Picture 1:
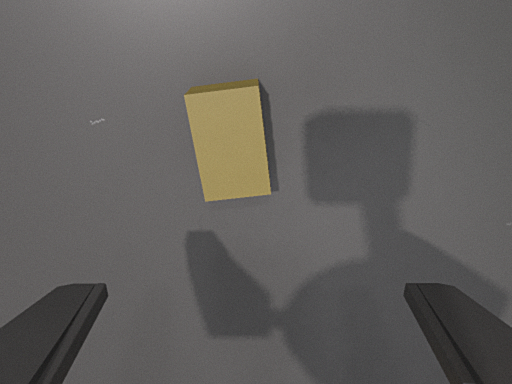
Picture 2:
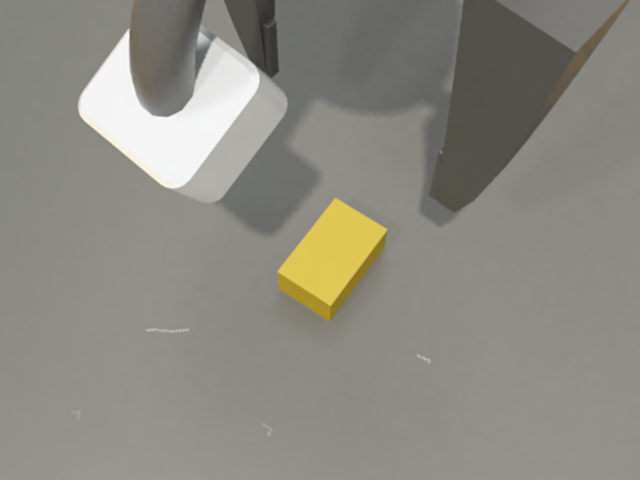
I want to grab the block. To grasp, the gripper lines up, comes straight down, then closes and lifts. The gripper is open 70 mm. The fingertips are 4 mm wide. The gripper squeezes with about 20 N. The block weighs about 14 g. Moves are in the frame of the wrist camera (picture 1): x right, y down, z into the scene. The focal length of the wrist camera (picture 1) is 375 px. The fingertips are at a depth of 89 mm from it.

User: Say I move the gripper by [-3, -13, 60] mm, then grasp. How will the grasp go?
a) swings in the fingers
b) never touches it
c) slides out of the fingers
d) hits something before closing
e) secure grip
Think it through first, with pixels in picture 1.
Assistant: Open fingertips: [159, 217] and [335, 217]
Their height above the table: 9 mm
Way in: clear.
Between the pads: nothing. They close 9 mm to the side of it.
Answer: b

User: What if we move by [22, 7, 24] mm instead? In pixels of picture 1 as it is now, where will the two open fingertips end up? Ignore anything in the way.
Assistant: [212, 291] and [444, 291]
